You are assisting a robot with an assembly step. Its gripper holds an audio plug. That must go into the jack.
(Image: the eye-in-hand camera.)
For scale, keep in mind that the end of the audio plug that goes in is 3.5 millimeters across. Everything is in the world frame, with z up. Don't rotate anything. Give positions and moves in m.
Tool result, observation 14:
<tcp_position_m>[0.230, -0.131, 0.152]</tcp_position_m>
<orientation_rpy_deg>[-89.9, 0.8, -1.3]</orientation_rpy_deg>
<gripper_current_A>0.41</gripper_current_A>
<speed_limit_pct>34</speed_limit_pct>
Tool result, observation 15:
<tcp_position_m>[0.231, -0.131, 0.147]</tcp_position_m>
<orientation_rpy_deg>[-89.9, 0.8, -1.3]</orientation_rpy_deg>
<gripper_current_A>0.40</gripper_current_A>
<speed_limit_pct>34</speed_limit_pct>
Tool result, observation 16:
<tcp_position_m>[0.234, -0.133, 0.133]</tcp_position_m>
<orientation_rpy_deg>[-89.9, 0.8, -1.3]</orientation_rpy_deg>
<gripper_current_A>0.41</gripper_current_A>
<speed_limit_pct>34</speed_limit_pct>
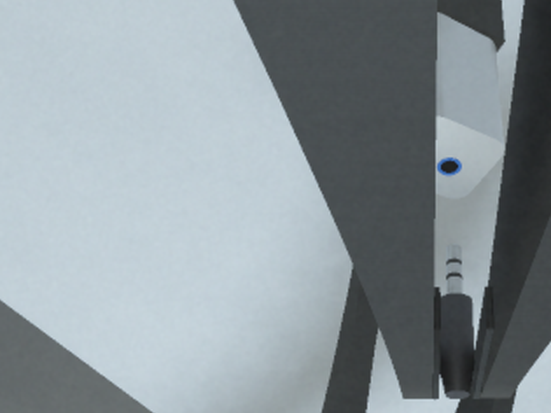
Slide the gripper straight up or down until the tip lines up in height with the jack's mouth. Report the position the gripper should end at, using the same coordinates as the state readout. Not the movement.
[0.234, -0.133, 0.108]
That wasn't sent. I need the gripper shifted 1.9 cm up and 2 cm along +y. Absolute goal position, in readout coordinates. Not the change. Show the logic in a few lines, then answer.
Now at [0.234, -0.133, 0.133]
Move by [0.000, 0.020, 0.019]
x: 0.234 + 0.000 = 0.234
y: -0.133 + 0.020 = -0.113
z: 0.133 + 0.019 = 0.152
Final answer: [0.234, -0.113, 0.152]
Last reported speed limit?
34%
